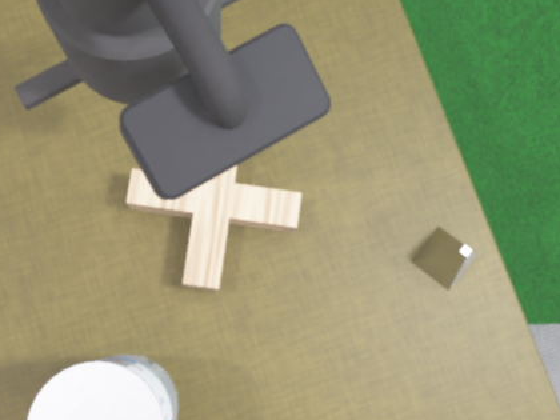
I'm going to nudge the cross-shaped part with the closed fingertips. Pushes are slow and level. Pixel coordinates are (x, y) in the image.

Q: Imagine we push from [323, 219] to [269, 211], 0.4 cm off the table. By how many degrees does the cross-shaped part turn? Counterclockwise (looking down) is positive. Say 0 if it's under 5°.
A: 0
